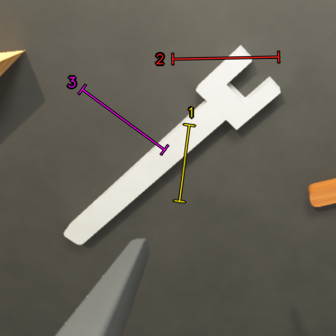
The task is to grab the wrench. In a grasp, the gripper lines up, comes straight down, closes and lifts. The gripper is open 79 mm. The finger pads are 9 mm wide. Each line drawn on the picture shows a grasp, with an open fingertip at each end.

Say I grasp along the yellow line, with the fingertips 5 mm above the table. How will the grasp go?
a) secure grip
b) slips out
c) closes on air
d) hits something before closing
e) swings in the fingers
d
